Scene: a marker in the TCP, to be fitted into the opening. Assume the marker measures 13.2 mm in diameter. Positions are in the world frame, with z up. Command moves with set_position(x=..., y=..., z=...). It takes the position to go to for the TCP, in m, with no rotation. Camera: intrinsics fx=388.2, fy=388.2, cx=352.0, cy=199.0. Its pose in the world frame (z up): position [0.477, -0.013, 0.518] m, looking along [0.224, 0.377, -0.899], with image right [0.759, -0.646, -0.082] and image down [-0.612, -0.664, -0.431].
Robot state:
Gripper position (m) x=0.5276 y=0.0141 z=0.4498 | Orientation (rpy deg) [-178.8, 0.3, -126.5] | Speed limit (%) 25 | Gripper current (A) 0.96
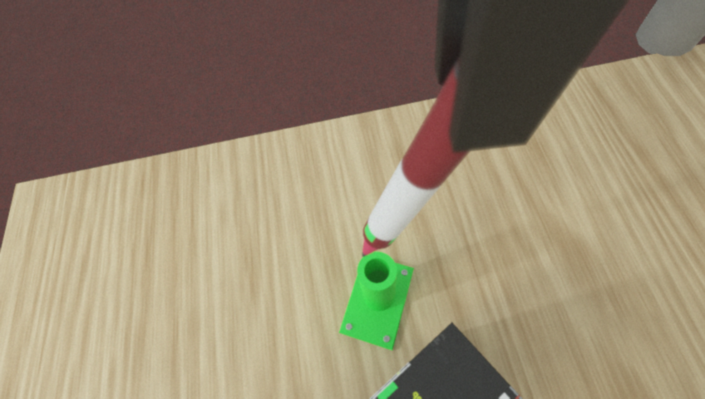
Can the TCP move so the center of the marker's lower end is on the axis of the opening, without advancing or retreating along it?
set_position(x=0.5317, y=0.0099, z=0.4498)
